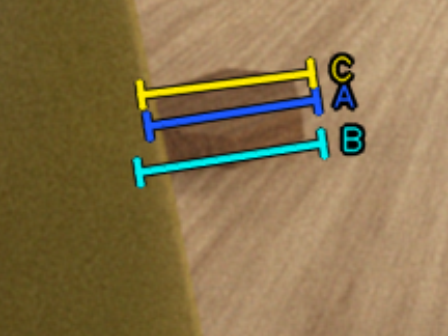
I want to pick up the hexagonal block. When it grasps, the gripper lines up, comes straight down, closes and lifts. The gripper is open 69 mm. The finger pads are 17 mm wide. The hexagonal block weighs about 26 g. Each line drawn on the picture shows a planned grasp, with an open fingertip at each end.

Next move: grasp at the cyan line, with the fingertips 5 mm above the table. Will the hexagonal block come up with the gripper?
No
